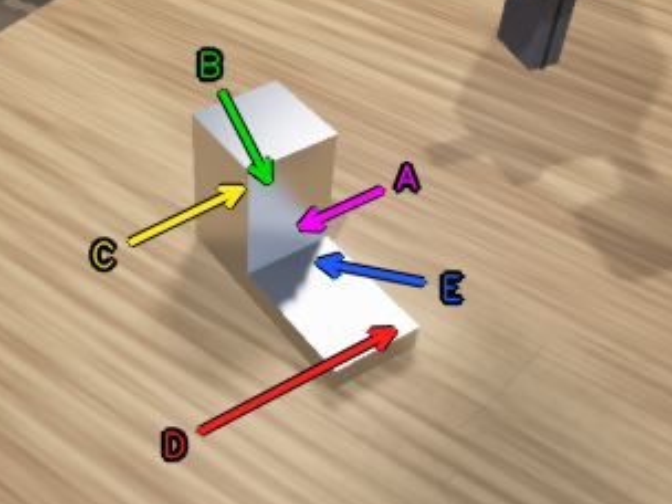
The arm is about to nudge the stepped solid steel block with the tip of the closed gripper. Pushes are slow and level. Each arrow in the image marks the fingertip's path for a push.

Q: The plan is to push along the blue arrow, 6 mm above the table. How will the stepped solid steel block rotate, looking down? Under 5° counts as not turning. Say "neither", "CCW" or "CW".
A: CW
